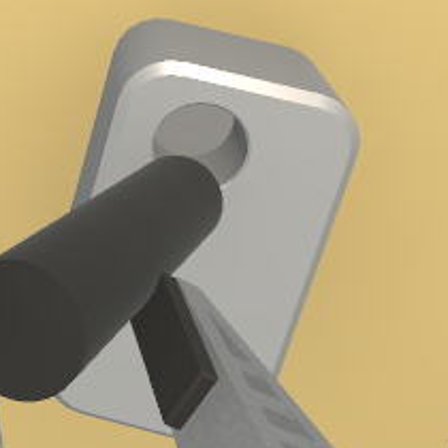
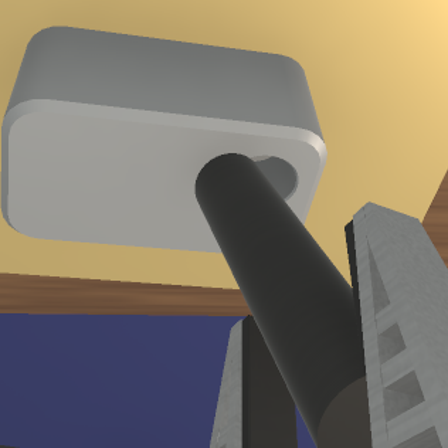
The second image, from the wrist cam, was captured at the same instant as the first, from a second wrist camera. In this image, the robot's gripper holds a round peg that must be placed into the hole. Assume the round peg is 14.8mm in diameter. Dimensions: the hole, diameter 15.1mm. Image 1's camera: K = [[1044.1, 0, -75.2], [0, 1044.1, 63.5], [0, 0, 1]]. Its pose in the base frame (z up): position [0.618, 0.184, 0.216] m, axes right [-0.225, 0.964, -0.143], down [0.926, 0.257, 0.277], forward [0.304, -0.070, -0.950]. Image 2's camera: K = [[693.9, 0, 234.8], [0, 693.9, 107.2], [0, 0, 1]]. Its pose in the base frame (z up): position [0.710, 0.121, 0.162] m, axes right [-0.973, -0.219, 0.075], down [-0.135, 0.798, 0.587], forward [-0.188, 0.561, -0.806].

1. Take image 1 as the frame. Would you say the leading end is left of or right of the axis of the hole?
Left
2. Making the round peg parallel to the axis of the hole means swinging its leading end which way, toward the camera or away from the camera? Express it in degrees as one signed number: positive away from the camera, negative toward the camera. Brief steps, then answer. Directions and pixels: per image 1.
Leading end at [176, 200]
50 mm back along its center line: [81, 277]
If it were straight, that would be at [212, 369]
The difference has a component of 100.8 px toward the camera
At about 7.59 px/mm, that's 100.8 / 7.59 = 13.3 mm
Its back end leans asin(13.3 / 50) = 15° that way, so its leading end points away from the camera
Answer: -15
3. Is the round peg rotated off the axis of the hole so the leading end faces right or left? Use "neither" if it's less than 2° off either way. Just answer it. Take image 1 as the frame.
Right
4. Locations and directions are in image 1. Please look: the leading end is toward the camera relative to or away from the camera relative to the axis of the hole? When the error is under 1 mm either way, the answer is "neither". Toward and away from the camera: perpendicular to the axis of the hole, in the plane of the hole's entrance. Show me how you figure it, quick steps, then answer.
Image 1: leading end at [176, 200], hole at [200, 148]
Image 2: leading end at [229, 186], hole at [262, 183]
Let g be the gap along the axis, d the offset away from image 1's camera, and s the offset to the right in image 1
s ≈ -5.7 mm
In image 1 it looks 7.1 mm out along the axis: 0.37 g + 0.93 d + 0.04 s = 7.1
In image 2 it looks -0.5 mm out along the axis: 0.68 g + 0.12 d + 0.72 s = -0.5
Solving: g = 4.2 mm, d = 6.2 mm
Answer: Away
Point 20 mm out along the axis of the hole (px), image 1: [215, 197]
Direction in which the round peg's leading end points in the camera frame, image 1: [0.44, -0.07, 0.89]
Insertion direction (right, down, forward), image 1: [0.14, -0.28, 0.95]
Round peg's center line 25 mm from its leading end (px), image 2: [262, 240]
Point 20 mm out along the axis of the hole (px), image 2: [273, 252]
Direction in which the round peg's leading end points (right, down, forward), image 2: [-0.25, -0.28, 0.93]
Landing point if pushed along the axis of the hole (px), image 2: [227, 172]
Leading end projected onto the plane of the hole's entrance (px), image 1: [174, 190]
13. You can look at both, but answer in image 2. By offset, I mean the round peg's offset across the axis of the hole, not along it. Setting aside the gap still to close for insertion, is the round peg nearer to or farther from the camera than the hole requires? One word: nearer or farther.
nearer
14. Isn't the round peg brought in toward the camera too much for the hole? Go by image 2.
Yes
